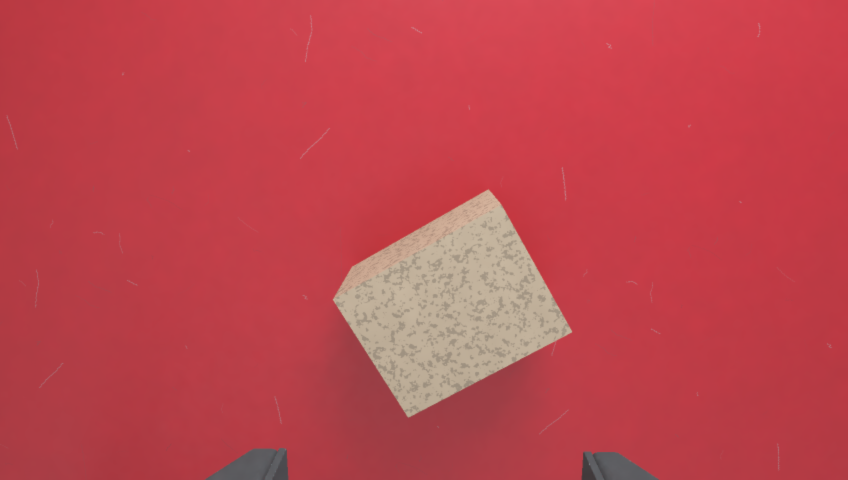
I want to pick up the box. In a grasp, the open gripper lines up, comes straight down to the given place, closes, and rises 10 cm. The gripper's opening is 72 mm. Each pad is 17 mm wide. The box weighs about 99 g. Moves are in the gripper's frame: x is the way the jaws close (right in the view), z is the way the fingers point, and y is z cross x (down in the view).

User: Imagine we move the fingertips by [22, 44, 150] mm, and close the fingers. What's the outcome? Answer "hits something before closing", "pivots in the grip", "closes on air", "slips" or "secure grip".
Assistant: hits something before closing
